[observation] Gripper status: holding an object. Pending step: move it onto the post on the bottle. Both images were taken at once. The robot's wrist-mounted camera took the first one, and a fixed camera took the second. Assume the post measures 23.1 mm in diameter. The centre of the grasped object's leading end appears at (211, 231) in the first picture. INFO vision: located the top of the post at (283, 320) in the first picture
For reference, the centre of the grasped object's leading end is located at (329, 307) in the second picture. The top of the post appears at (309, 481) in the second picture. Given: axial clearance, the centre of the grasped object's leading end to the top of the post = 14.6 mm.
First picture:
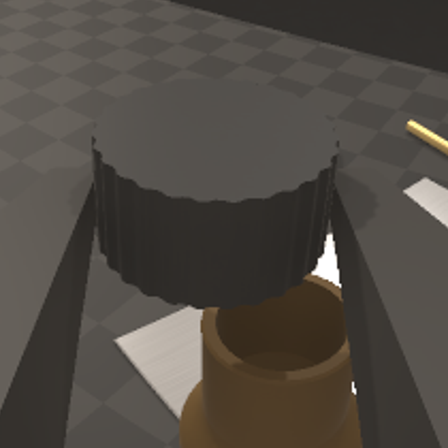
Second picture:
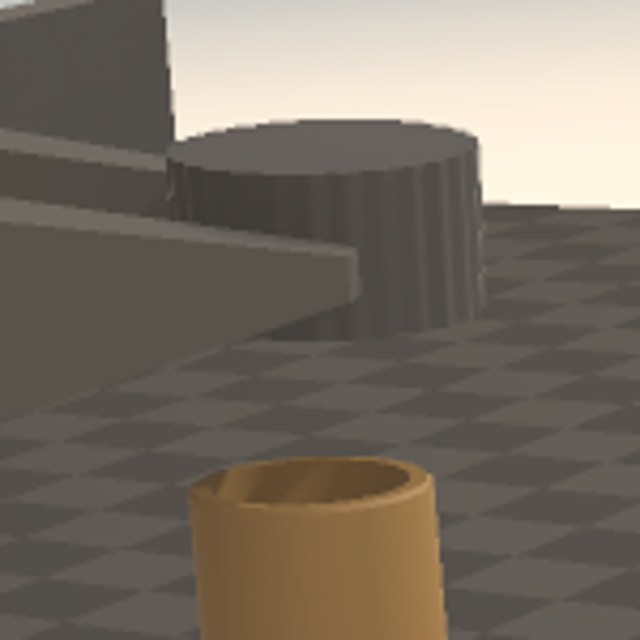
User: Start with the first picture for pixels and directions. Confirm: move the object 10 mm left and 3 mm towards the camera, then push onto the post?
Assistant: Not yet. That move goes the wrong way. Tilt the object's rear end 2° towards the camera, pivoting on its leading end. Shift the object 10 mm right and 3 mm towards the camera. Then slide it straight on.
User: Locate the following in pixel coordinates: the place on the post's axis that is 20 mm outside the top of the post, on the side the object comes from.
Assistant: (292, 214)
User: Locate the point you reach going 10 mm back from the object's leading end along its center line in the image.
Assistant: (214, 169)
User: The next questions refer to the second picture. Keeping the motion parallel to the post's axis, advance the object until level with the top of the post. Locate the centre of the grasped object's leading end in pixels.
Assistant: (342, 456)
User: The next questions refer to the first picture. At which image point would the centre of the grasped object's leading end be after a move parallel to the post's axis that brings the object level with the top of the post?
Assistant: (211, 305)
